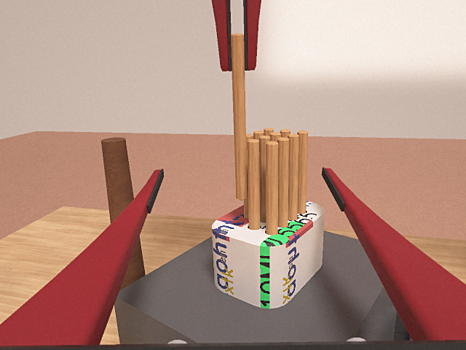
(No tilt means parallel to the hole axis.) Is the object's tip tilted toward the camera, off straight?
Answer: No.
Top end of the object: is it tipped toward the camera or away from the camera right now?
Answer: toward
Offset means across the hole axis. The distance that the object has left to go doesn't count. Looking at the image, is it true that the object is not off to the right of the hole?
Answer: No
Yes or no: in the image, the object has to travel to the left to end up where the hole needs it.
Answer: Yes
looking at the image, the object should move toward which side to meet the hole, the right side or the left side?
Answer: the left side
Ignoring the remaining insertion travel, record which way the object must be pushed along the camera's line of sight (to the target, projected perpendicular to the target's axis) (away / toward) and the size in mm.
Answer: Away, 2.3 mm
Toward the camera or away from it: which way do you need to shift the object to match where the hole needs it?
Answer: Away
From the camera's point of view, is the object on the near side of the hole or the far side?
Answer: The near side.
